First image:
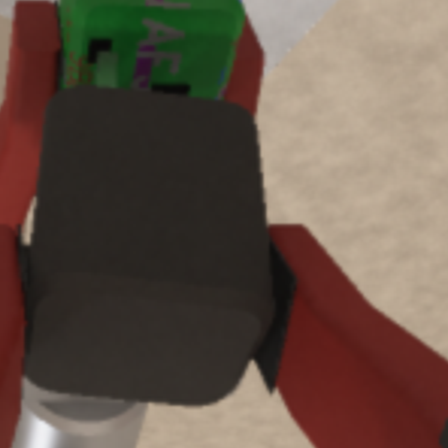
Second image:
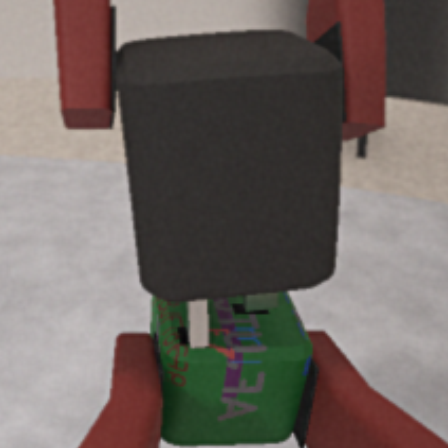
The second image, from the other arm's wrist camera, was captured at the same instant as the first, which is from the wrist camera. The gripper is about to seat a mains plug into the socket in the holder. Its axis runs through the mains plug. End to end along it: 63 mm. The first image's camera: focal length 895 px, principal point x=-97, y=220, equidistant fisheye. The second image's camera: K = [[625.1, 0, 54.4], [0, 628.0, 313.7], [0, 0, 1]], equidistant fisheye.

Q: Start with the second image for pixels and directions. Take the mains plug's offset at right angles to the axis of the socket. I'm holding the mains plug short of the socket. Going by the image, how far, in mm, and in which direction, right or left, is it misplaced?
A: 2 mm, right
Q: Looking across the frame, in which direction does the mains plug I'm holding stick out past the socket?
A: To the right.
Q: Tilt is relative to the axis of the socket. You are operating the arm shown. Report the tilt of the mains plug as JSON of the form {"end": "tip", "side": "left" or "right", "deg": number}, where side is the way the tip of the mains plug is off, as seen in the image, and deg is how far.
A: {"end": "tip", "side": "right", "deg": 6.4}
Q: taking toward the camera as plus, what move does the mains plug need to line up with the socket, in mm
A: -2 mm
